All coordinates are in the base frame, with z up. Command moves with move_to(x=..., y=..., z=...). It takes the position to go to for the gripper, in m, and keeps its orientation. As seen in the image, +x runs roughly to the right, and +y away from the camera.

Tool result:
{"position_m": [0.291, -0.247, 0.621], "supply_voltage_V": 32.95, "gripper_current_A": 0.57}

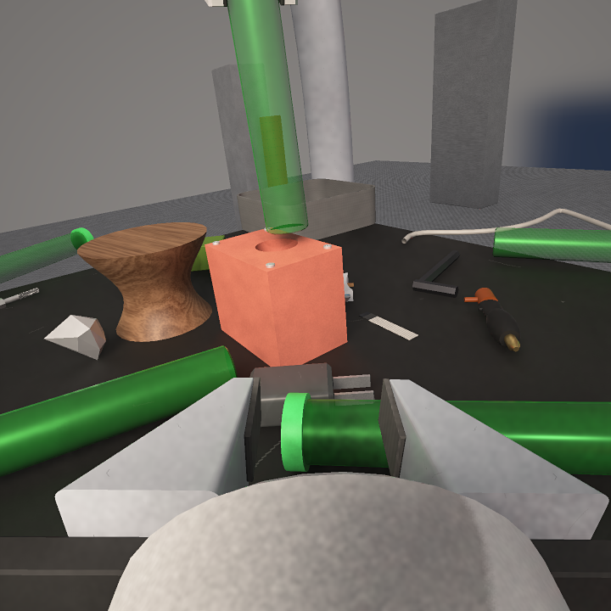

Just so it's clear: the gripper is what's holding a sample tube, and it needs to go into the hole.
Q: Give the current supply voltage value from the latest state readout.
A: 32.95 V
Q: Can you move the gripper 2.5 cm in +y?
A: move_to(x=0.291, y=-0.222, z=0.621)
